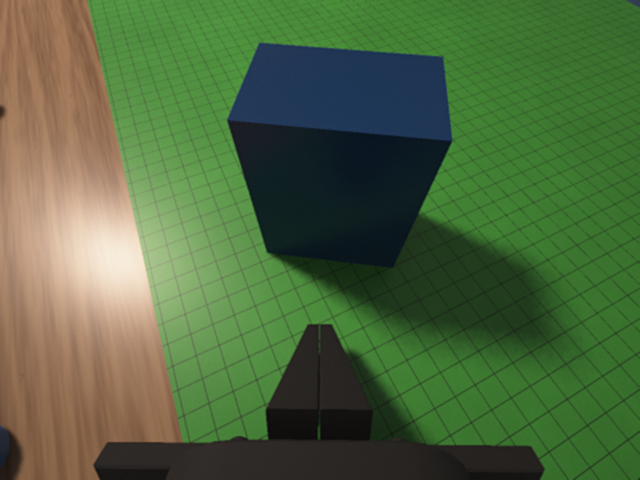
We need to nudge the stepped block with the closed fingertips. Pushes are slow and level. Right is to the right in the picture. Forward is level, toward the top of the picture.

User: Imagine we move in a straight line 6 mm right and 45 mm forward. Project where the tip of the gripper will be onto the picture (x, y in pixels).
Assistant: (334, 234)

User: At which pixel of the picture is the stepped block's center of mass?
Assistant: (340, 156)

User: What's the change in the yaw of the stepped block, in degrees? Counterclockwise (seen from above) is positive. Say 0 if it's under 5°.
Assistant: 0
